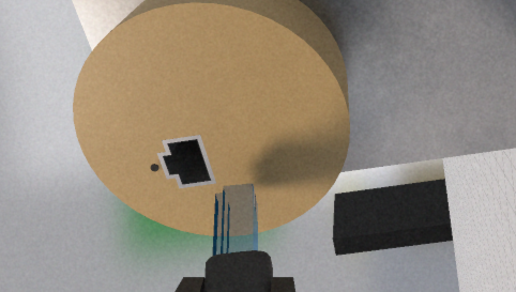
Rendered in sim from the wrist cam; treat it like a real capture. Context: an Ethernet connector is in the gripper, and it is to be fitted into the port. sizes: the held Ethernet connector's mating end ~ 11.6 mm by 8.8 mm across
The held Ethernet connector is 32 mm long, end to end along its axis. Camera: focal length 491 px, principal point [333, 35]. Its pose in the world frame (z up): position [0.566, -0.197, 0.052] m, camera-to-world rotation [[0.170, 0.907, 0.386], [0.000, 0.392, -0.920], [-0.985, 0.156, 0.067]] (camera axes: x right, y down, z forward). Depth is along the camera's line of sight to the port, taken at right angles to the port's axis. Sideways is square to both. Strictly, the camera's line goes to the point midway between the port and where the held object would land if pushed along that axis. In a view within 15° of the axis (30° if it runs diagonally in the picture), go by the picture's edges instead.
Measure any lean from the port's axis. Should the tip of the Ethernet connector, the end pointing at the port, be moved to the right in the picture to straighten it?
Yes
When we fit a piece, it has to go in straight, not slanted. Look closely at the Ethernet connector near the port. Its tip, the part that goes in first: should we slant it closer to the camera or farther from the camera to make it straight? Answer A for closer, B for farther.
B
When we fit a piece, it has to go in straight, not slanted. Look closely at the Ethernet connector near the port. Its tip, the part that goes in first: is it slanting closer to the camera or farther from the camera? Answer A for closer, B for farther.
A
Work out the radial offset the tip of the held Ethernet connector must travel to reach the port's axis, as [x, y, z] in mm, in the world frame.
[-6.7, 0.0, 12.2]
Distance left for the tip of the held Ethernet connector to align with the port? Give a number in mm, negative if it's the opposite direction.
+14
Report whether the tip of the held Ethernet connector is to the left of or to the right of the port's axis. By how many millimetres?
14 mm right
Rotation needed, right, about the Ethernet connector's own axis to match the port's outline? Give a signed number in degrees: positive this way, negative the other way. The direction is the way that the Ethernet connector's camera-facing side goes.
-9.8
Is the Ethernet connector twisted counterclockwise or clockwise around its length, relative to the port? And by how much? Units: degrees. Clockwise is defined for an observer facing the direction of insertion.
9.8° clockwise
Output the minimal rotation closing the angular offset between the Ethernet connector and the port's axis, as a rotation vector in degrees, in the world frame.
[2, 0, 26]
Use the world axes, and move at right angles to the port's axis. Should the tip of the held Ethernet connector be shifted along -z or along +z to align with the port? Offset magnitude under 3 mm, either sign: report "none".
+z
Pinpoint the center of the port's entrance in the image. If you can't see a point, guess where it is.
[189, 162]
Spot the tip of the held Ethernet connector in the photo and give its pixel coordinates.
[241, 194]
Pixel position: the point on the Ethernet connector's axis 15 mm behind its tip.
[240, 262]
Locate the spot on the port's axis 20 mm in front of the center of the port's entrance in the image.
[163, 223]
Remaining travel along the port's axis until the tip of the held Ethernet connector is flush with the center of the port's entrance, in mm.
6 mm
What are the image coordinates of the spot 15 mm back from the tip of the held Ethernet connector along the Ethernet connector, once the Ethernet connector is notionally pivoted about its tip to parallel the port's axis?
[228, 245]
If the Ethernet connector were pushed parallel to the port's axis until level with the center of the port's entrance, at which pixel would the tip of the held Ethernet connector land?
[245, 177]
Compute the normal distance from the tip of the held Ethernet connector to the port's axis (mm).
14
